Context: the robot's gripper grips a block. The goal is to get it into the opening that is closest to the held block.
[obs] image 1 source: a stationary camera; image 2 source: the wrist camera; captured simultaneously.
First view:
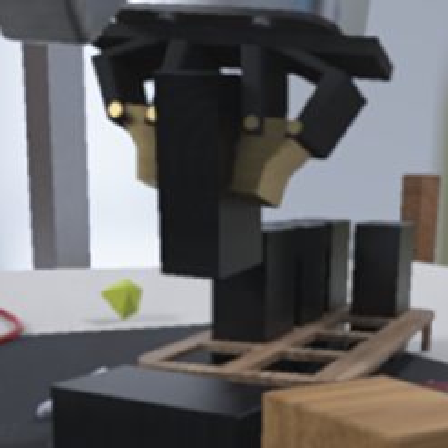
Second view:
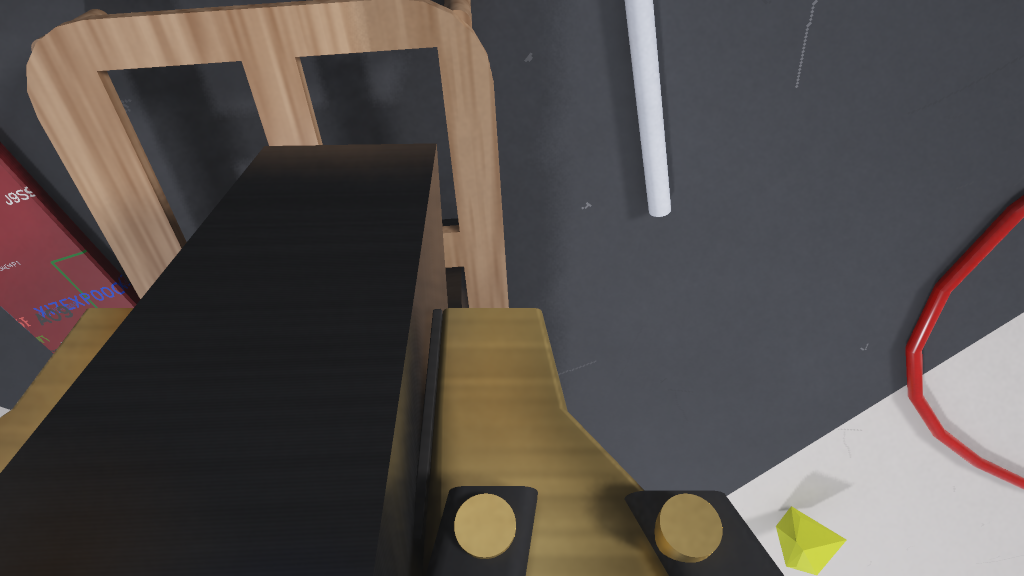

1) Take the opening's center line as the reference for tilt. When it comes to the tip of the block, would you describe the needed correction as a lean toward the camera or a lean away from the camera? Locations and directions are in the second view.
Toward
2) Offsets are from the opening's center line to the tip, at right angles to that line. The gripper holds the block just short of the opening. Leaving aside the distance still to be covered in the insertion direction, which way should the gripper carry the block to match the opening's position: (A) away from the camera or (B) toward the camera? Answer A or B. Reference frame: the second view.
B
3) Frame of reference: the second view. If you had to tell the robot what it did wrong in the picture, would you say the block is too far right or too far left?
I'd say it's too far right.
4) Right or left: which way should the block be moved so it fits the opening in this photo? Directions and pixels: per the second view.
left
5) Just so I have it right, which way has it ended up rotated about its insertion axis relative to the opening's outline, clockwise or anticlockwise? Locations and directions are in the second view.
Clockwise
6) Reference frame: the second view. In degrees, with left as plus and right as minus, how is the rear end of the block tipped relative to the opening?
+2.5°
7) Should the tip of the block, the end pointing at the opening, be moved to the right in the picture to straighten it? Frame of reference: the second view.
No
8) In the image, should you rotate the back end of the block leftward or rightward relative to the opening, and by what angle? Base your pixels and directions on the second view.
Rightward, 2.5°
